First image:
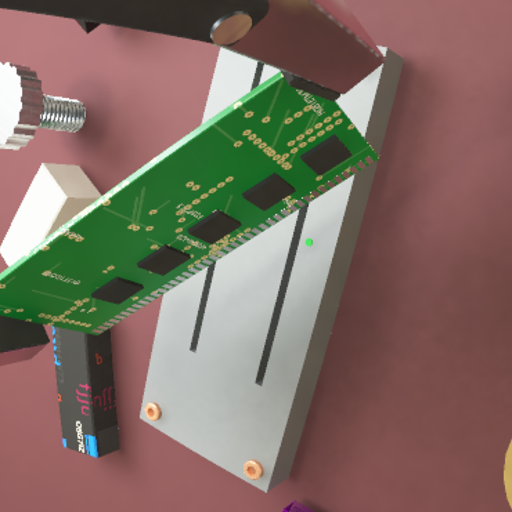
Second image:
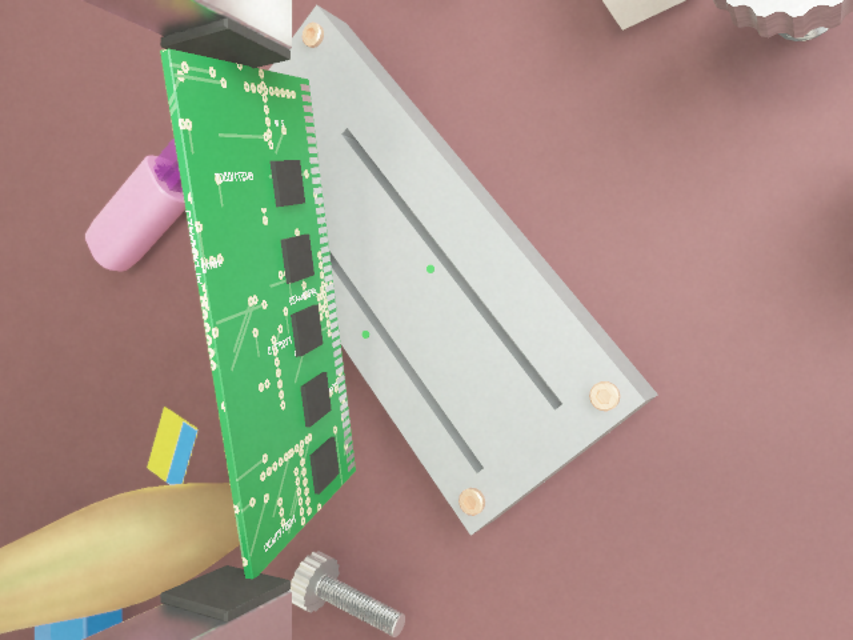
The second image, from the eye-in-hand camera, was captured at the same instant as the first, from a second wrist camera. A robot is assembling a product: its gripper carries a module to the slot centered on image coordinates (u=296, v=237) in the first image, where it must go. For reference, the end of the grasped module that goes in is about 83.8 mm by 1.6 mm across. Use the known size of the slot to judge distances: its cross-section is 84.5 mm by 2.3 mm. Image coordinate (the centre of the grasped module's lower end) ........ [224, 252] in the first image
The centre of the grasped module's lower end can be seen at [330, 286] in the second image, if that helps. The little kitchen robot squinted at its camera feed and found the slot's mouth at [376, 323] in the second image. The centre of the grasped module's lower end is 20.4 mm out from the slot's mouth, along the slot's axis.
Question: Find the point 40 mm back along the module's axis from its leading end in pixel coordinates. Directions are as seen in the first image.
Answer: [117, 202]

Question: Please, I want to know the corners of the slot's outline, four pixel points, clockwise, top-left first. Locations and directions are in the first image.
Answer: [332, 80], [340, 82], [262, 382], [255, 378]

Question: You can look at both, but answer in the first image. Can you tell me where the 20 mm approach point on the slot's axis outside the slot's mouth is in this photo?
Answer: [253, 240]

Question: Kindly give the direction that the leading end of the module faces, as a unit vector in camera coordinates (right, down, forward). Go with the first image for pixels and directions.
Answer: [0.39, 0.28, 0.88]

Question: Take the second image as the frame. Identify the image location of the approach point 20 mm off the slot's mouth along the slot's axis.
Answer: [324, 324]

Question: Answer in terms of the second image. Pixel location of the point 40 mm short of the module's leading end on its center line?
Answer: [221, 331]

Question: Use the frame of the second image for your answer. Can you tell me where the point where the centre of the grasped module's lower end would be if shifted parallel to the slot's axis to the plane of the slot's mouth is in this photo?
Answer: [383, 289]

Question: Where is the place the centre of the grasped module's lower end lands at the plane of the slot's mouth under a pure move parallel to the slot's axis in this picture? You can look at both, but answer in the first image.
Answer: [270, 248]

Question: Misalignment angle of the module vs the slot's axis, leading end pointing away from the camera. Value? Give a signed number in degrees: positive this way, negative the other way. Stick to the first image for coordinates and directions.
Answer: 6

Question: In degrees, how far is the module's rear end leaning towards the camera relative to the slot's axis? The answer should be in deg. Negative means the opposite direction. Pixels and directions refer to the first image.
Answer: 6

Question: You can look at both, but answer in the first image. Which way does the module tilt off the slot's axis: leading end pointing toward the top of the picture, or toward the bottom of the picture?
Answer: Down

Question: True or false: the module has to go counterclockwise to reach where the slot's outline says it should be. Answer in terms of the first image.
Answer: True.

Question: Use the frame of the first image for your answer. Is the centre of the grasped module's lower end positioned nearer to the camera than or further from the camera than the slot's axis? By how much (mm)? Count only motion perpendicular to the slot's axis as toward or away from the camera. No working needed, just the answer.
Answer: Further, 8 mm

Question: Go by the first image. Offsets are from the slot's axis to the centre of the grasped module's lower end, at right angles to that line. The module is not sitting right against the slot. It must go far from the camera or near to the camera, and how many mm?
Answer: Near to the camera, by 8 mm.

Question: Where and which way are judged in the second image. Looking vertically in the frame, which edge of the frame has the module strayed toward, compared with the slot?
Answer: The top edge

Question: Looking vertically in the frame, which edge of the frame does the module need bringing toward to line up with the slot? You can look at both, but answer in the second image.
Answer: The bottom edge
